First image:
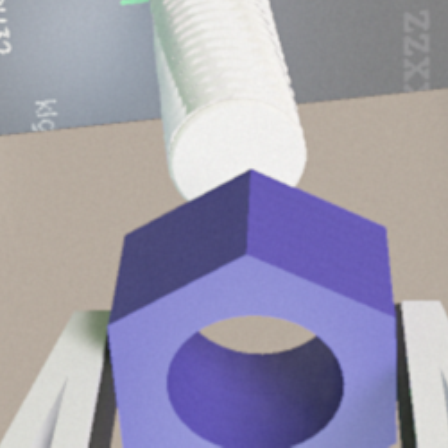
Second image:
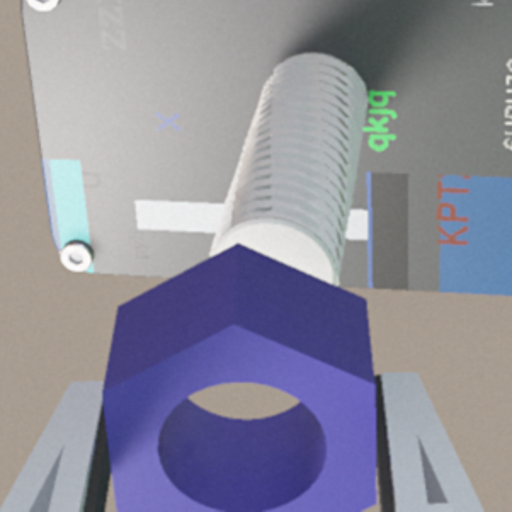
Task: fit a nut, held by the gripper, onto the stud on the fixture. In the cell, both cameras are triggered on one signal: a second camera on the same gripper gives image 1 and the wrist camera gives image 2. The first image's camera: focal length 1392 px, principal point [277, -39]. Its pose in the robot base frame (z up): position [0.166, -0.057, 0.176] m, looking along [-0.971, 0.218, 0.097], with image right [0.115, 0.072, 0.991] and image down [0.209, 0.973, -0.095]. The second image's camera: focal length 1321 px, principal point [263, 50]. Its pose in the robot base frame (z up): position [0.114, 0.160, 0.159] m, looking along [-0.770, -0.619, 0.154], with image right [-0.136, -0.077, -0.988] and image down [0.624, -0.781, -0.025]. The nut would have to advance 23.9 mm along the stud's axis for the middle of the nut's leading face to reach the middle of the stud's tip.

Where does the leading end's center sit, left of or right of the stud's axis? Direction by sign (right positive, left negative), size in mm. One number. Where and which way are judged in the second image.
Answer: -0.8
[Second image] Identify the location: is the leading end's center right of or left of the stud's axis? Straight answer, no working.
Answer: left
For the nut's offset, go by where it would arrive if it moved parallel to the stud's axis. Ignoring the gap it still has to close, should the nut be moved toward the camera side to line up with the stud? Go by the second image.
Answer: No
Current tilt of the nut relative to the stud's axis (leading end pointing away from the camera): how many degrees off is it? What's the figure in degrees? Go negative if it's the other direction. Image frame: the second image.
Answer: 2
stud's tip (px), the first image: [238, 161]
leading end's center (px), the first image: [258, 290]
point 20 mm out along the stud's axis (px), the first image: [254, 247]
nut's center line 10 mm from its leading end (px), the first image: [256, 344]
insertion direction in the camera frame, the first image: [-0.13, -0.42, 0.90]
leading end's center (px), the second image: [245, 358]
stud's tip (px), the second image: [272, 274]
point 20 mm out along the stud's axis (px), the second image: [251, 361]
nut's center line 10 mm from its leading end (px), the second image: [243, 410]
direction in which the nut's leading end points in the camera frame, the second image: [0.01, -0.43, 0.90]
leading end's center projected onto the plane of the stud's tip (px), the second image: [271, 254]
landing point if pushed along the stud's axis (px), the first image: [239, 183]
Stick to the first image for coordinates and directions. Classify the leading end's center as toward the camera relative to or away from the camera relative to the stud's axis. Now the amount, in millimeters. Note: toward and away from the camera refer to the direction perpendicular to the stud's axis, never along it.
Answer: away, 3.6 mm
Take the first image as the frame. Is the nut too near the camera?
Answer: No
